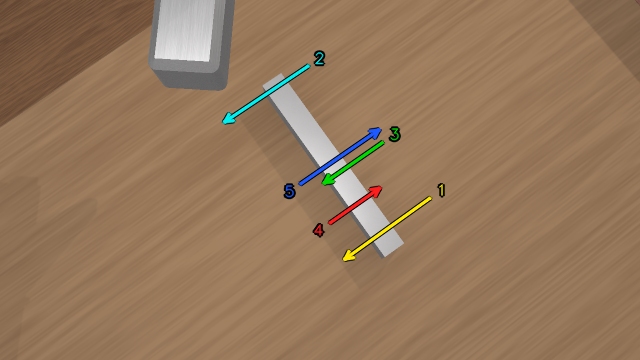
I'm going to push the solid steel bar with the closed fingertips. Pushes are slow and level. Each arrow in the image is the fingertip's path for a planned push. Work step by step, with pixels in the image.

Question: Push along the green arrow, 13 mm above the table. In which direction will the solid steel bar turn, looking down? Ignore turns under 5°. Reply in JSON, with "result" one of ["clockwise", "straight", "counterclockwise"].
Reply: Center of mass: (331, 166)
Path: (382, 142) to (324, 182)
Looking along the push, its line passes 9 mm left of the center of mass.
Pushing on the left turns it clockwise.
Answer: {"result": "clockwise"}
